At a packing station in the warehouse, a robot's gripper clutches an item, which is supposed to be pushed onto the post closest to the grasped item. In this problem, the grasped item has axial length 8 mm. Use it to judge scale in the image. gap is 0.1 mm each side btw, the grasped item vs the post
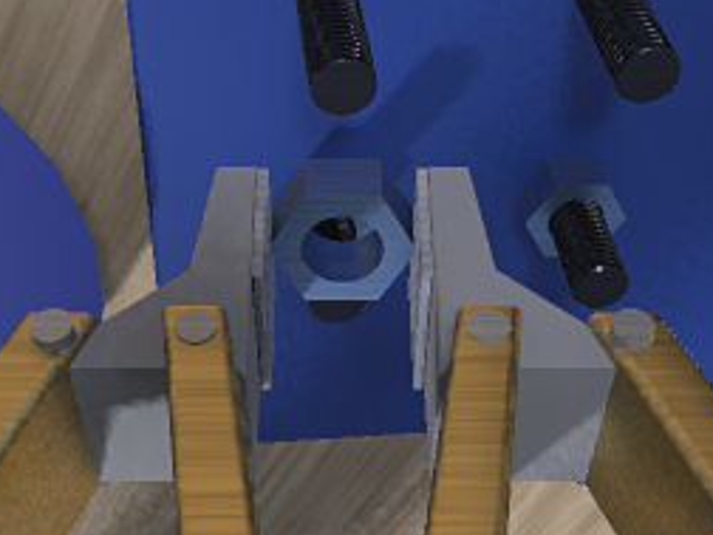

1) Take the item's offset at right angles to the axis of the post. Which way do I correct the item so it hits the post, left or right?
right
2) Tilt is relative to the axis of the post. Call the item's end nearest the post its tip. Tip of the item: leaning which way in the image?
Right
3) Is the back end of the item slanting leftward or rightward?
It slants leftward.
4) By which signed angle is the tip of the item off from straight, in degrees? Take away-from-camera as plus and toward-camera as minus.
+5°
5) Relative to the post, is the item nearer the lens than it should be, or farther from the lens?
Farther
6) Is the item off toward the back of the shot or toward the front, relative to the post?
Toward the back
